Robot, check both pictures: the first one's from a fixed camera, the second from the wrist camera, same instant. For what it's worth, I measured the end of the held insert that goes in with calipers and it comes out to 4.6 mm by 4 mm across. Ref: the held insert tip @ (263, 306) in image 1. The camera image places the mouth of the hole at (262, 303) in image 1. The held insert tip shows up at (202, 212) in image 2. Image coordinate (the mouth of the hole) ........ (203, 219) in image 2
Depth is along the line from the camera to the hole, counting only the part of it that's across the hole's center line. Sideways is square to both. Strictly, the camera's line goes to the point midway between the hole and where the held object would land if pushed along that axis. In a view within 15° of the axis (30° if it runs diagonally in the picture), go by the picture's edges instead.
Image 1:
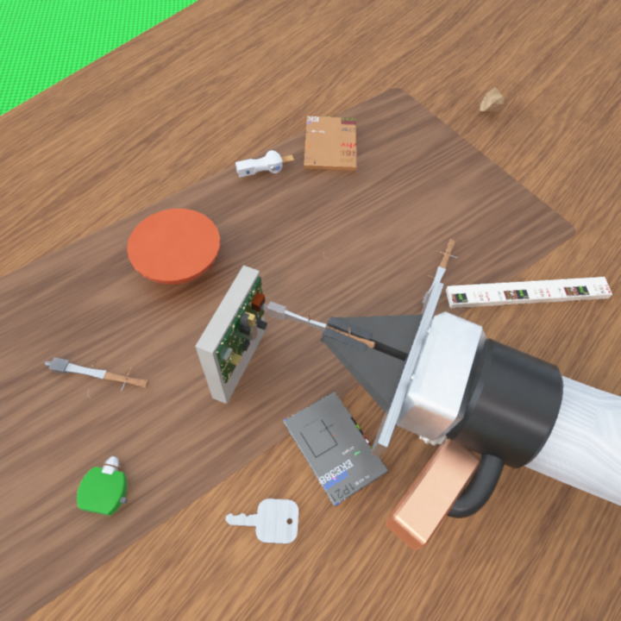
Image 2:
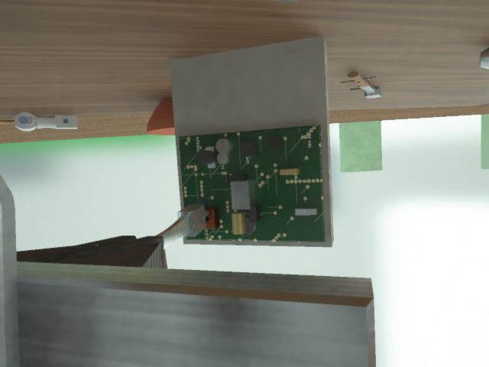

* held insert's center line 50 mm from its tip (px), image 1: (331, 330)
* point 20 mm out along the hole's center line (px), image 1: (290, 313)
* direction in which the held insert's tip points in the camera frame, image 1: [-0.90, -0.31, 0.29]
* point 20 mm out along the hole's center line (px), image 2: (179, 229)
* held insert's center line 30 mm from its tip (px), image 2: (168, 236)
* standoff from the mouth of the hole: 0.000 m
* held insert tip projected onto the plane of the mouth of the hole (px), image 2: (203, 212)
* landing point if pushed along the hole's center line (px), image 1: (262, 306)
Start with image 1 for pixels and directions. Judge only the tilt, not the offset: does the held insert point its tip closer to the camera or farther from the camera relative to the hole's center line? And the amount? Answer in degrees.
farther, 6°
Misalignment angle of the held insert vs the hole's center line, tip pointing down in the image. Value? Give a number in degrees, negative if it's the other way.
+1
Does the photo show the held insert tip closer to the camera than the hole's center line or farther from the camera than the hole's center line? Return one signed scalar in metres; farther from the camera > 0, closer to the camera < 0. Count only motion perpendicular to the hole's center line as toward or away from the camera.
+0.002
